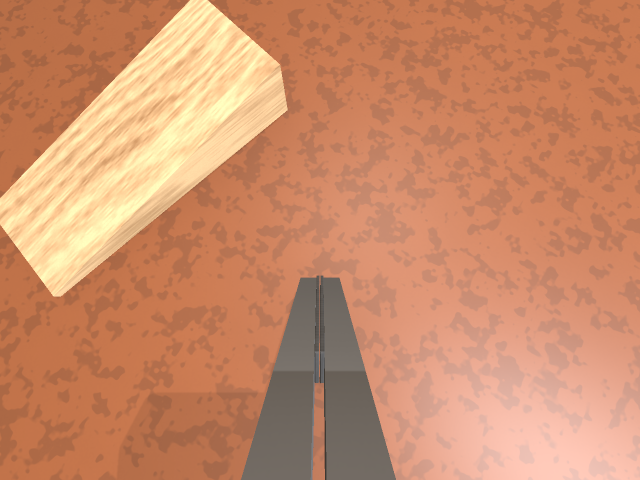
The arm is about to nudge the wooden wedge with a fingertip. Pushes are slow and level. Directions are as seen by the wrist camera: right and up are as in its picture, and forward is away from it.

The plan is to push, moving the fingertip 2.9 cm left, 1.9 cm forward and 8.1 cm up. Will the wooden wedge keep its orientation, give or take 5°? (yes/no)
no
